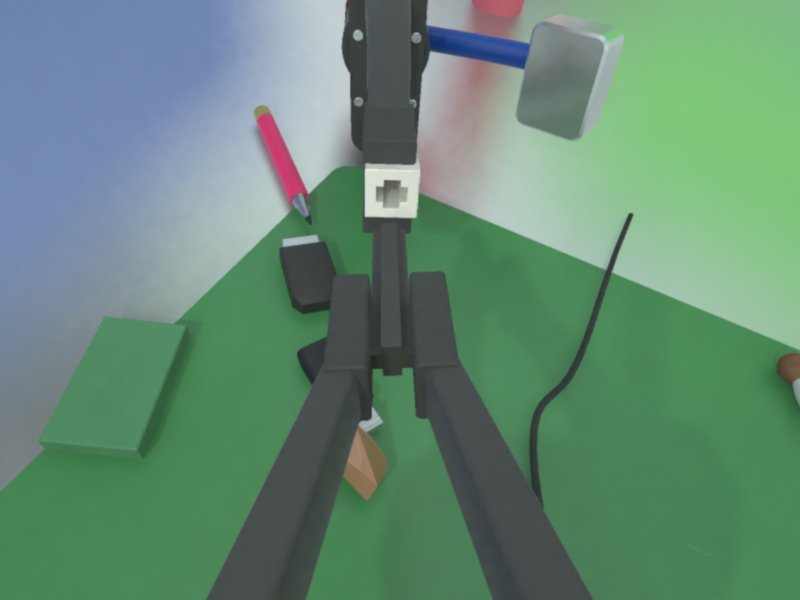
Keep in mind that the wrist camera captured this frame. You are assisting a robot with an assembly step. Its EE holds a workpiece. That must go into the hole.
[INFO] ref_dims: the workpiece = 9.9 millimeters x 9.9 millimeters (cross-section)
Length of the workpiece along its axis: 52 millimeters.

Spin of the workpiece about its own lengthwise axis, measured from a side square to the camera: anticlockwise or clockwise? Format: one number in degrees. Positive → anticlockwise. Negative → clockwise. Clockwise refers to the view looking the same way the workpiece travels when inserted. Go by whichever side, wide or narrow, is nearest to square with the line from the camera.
1.1
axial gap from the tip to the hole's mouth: 28.7 mm

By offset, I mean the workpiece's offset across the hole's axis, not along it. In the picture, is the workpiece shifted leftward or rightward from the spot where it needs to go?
It's shifted leftward.

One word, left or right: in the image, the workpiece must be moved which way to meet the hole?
right

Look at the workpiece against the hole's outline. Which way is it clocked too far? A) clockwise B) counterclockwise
B

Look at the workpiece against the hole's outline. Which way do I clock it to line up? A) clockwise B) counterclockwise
A
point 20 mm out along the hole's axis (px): [392, 225]
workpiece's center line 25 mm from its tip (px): [390, 287]
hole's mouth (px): [391, 194]

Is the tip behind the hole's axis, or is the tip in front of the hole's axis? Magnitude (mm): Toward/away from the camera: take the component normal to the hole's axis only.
1.4 mm in front
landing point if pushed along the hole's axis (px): [388, 191]

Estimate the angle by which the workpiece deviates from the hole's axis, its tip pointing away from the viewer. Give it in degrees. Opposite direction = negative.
0.0
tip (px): [389, 236]
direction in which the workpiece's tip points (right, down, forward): [-0.03, -0.65, 0.76]
